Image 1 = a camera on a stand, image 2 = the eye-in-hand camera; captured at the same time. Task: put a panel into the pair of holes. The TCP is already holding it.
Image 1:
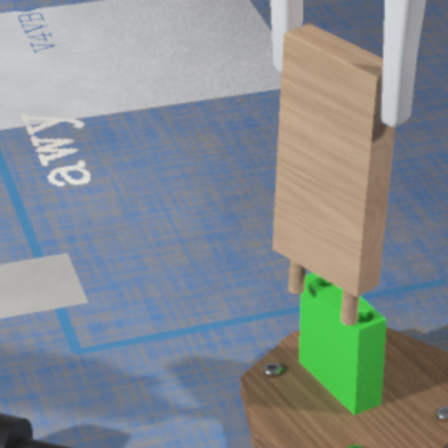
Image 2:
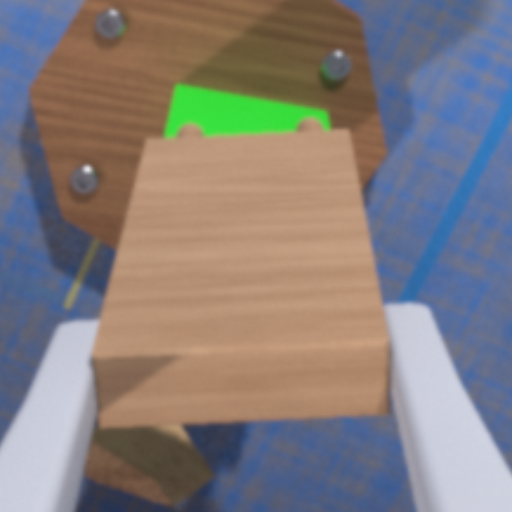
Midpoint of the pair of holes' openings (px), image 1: [343, 297]
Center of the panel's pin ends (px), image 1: [322, 306]
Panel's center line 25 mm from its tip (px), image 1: [328, 225]
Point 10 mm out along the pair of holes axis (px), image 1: [344, 266]
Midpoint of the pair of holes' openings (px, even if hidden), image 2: [246, 174]
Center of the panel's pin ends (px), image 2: [250, 131]
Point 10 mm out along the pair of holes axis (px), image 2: [246, 196]
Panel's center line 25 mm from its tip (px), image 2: [248, 194]
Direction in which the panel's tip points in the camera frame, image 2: [0.00, -0.30, 0.95]
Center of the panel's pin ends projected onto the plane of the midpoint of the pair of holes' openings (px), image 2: [250, 131]
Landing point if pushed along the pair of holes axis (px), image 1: [322, 307]
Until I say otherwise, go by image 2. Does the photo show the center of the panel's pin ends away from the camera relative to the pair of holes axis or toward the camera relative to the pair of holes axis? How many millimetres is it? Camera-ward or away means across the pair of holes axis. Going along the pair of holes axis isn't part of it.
7.1 mm toward
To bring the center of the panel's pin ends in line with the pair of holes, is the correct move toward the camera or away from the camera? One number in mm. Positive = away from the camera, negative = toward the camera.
+7.1
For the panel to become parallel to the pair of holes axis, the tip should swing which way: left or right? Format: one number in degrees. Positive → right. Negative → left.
0
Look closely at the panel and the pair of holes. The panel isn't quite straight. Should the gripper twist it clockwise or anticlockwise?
clockwise
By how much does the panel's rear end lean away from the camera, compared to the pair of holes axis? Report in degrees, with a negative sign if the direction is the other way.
+2
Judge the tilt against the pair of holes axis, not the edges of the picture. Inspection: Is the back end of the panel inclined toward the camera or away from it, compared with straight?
The back end is inclined 2° away from the camera.
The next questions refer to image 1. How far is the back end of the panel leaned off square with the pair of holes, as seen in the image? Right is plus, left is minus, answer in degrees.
2°
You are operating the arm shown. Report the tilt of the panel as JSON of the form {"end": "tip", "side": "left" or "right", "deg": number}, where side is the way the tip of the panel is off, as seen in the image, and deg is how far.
{"end": "tip", "side": "left", "deg": 2}
